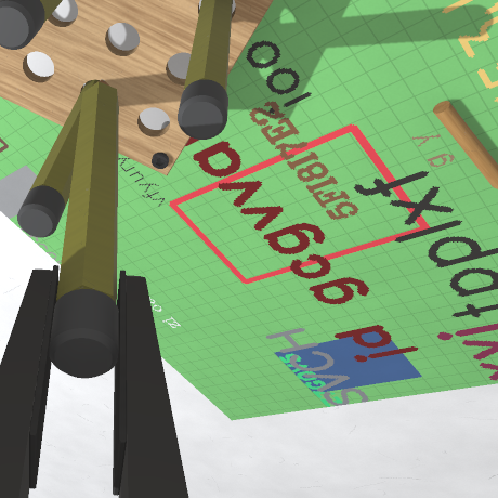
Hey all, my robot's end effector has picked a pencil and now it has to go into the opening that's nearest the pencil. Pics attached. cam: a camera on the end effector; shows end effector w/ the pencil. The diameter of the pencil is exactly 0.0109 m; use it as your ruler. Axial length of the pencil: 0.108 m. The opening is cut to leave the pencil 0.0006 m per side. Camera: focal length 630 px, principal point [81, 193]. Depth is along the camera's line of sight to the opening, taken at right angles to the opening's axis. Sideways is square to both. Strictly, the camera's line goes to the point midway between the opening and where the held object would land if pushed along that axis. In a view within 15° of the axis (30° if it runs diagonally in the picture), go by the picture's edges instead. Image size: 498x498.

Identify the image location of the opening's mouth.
[122, 39]
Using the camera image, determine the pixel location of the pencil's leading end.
[102, 81]
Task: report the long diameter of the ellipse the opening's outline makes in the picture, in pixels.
35
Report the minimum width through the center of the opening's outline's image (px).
33
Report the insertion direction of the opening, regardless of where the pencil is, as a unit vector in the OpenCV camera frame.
[0.21, -0.54, 0.81]
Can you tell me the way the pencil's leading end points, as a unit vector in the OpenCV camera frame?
[0.06, -0.54, 0.84]
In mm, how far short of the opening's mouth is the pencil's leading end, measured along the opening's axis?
36.4 mm
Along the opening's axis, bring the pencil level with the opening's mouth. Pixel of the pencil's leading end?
[122, 38]
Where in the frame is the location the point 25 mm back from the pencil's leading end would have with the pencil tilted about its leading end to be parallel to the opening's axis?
[84, 118]
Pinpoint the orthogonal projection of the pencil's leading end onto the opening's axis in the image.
[102, 82]
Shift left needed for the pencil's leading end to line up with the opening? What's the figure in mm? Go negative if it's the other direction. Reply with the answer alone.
-0.2
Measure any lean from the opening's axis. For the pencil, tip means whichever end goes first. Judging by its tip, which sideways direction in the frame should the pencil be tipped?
Right
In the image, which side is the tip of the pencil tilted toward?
Left
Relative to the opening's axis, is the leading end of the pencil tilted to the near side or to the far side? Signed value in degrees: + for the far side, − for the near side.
4
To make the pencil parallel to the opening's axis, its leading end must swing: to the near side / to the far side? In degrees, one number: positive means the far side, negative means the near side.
-4
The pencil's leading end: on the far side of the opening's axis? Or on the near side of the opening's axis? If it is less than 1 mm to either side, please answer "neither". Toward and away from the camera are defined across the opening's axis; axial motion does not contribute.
neither
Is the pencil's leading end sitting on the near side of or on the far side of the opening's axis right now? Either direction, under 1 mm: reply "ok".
ok
